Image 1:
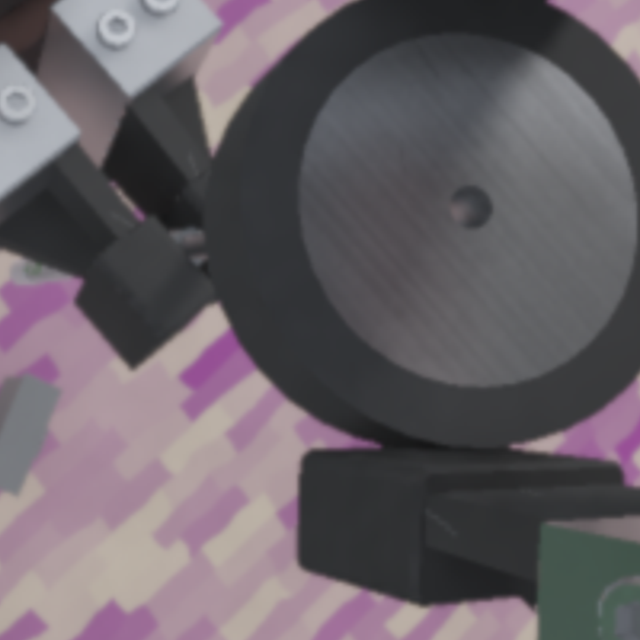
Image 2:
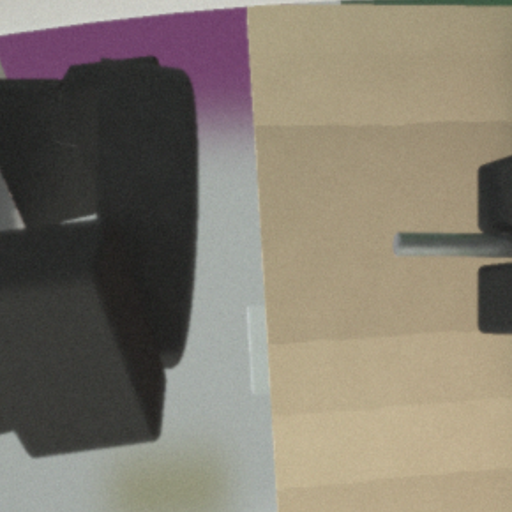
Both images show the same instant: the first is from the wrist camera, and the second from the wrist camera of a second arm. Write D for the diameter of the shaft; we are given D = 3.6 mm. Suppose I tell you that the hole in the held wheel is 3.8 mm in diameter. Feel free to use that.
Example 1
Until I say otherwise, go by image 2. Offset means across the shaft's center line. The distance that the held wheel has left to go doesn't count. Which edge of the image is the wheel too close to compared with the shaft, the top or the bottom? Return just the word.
top
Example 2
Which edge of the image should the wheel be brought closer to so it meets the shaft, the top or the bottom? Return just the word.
bottom
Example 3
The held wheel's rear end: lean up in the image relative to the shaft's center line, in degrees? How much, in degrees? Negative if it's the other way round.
+3
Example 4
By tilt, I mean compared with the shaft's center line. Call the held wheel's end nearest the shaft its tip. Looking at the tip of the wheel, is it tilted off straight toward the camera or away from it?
Away
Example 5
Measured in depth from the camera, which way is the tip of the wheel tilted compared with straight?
Away from the camera
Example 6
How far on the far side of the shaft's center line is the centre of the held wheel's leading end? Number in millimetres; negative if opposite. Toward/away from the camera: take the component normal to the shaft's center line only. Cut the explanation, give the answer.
+1
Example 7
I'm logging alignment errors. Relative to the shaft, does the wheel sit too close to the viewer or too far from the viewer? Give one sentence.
It sits too far from the viewer.
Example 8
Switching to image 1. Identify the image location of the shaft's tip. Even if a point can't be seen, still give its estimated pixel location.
(267, 236)
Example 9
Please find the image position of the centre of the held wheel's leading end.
(410, 233)
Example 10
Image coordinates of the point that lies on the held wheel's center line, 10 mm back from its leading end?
(467, 208)
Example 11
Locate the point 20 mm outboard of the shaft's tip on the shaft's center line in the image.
(361, 221)
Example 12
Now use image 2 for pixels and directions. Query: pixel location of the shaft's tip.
(395, 244)
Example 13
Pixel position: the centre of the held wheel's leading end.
(179, 223)
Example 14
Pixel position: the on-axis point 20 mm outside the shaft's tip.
(257, 242)
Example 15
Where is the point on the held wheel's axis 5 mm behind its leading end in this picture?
(142, 221)
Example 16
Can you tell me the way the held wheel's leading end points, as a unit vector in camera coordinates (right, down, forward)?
[0.95, 0.02, 0.32]
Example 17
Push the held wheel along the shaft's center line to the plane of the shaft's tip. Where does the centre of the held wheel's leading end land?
(394, 226)
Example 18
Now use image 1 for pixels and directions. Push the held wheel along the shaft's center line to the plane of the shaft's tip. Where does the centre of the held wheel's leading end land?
(253, 252)
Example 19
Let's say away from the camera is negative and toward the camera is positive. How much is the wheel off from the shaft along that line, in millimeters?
+2 mm
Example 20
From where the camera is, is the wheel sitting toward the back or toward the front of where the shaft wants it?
front
